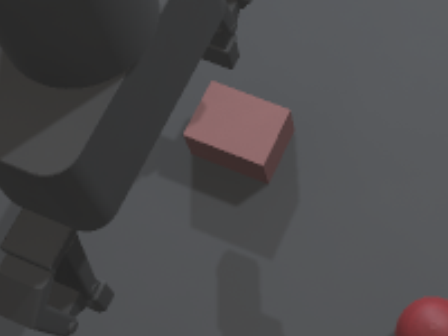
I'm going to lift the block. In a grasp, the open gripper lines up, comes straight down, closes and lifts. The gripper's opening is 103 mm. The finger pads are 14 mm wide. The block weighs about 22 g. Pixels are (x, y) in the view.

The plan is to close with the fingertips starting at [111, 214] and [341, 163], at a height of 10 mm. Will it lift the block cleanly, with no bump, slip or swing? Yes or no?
No
